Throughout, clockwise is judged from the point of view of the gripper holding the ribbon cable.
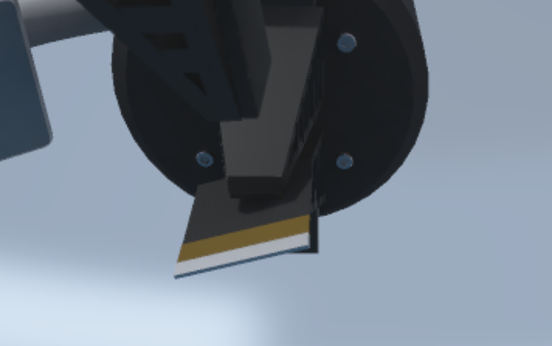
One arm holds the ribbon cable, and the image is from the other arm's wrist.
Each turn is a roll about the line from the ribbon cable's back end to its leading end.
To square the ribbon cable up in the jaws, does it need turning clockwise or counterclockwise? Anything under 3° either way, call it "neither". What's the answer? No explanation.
counterclockwise
